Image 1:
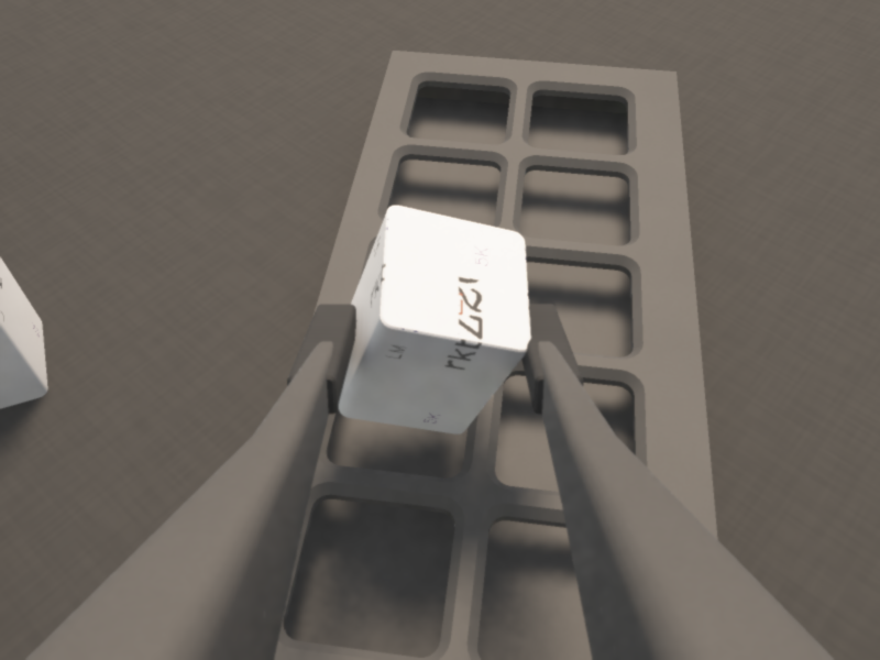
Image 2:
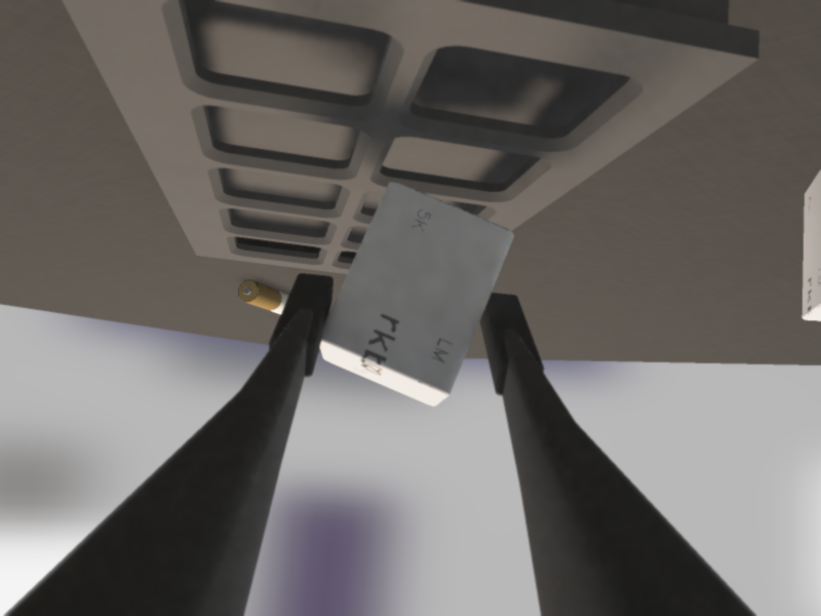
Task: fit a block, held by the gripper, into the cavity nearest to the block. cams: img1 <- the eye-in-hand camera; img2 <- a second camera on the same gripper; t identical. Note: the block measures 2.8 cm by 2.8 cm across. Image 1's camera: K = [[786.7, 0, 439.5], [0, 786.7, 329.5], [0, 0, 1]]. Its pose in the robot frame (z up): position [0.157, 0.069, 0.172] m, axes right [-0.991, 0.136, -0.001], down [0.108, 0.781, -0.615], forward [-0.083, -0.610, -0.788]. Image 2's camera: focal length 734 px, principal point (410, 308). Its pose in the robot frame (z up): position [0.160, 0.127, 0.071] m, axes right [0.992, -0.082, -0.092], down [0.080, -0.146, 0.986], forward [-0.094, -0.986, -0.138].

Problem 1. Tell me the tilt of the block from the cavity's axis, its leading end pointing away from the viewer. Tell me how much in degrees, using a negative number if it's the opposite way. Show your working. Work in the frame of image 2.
If it were straight, the block would be seen about 76° from end-on
It's seen about 70° from end-on
Its tail end leans 76 - 70 = 6° toward the viewer, so its leading end points away from the viewer
Final answer: +6

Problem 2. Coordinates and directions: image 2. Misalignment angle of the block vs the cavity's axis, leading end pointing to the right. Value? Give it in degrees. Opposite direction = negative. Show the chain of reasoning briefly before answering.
Leading end at (445, 226)
30 mm back along its center line: (391, 349)
If it were straight, that would be at (433, 361)
The difference has a component of 41.6 px to the left
At about 4.67 px/mm, that's 41.6 / 4.67 = 8.9 mm
Its tail end leans asin(8.9 / 30) = 17° that way, so its leading end points to the right
Final answer: +17

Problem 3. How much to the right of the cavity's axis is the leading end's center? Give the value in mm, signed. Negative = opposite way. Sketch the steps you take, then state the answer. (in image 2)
Leading end at (445, 226), cavity at (455, 173)
Gap along the axis ≈ 11.5 mm
Pushed straight in, it lands at (449, 176)
Its miss has a component of 5.6 px to the left
Scale that way ≈ 4.51 px/mm
Offset = 5.6 / 4.51 = 1.2 mm
Final answer: -1.2

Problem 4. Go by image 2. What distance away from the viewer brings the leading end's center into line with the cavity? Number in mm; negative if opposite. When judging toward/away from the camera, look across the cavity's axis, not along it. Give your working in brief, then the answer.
Image 2: leading end at (445, 226), cavity at (455, 173)
Image 1: leading end at (405, 369), cavity at (402, 407)
Let g be the gap along the axis, d the offset away from image 2's camera, and s the offset to the right in image 2
s ≈ -1.2 mm
In image 2 it looks 11.8 mm out along the axis: 0.95 g + 0.32 d = 11.8
In image 1 it looks 8.3 mm out along the axis: 0.54 g + 0.84 d + 0.01 s = 8.3
Solving: g = 11.6 mm, d = 2.4 mm
Final answer: -2.4

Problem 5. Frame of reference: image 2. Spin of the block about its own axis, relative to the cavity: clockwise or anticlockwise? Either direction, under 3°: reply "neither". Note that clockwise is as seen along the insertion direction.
anticlockwise

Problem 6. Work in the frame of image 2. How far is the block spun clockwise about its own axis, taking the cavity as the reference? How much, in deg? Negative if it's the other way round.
-8
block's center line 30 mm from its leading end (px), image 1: (447, 293)
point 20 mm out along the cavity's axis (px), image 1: (398, 356)
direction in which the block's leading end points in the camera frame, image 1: [-0.30, 0.52, 0.80]
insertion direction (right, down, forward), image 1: [0.00, 0.62, 0.79]
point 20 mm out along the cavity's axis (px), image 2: (447, 262)
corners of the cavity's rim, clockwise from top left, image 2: (398, 138), (547, 162), (501, 201), (376, 183)
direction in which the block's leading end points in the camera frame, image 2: [0.39, -0.89, 0.22]
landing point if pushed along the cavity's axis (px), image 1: (407, 398)

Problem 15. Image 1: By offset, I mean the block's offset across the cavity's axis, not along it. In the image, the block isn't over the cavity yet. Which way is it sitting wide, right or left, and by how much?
Right, 1.3 mm

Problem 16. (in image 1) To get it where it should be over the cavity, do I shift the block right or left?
left
